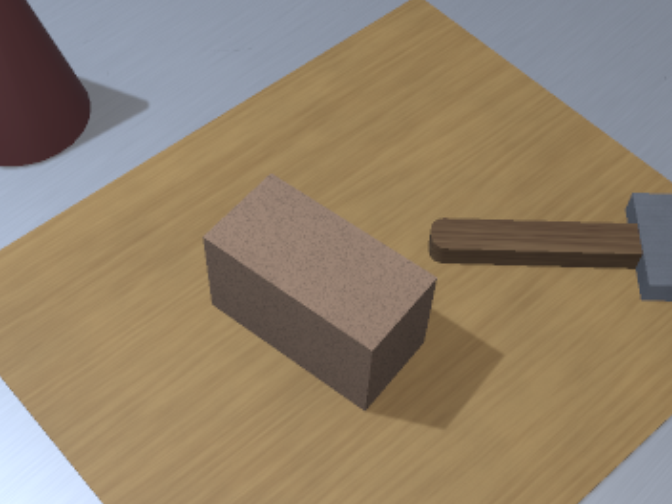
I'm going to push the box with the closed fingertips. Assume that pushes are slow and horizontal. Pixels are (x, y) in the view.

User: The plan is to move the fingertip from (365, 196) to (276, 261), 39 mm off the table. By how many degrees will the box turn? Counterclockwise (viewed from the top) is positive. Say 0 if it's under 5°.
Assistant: 33
